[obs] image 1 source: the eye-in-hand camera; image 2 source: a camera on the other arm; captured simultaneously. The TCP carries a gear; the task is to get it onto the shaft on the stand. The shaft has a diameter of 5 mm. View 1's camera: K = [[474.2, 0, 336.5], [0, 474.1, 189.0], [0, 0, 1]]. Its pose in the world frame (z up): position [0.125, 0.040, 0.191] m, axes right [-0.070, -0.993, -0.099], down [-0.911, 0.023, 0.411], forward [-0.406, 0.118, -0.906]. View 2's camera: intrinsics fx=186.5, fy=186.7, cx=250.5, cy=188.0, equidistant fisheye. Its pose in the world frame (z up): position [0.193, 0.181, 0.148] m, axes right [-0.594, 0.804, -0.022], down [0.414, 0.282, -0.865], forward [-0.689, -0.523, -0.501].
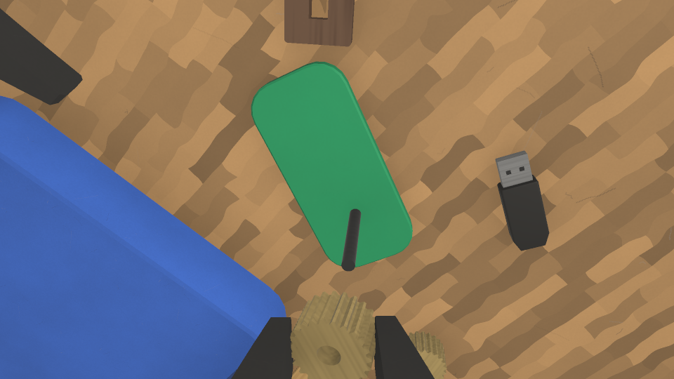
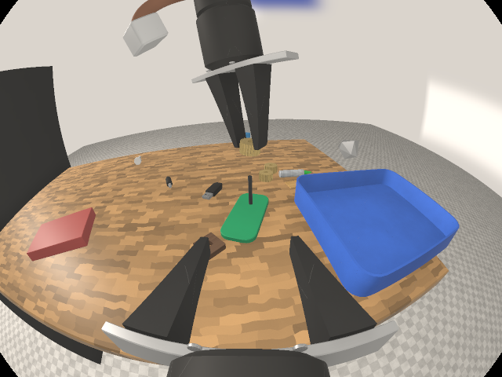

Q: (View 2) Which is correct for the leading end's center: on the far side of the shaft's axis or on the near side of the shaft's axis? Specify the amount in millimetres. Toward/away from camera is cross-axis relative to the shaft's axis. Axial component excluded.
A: 0.5 mm to the far side
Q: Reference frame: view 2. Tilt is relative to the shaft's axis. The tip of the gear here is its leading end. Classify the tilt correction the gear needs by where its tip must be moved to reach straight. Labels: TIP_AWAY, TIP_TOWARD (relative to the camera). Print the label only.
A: TIP_TOWARD
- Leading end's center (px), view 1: (340, 324)
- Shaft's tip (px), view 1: (348, 265)
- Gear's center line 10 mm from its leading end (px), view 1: (331, 347)
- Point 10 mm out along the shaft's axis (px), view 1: (346, 281)
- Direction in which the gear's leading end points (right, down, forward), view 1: [0.25, -0.40, 0.88]
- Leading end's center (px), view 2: (249, 152)
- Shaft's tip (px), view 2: (249, 176)
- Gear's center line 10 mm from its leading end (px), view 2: (250, 144)
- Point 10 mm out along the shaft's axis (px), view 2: (249, 168)
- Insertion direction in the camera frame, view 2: [0.02, 0.87, 0.50]
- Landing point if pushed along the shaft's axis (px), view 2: (250, 176)
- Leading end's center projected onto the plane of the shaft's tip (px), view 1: (348, 267)
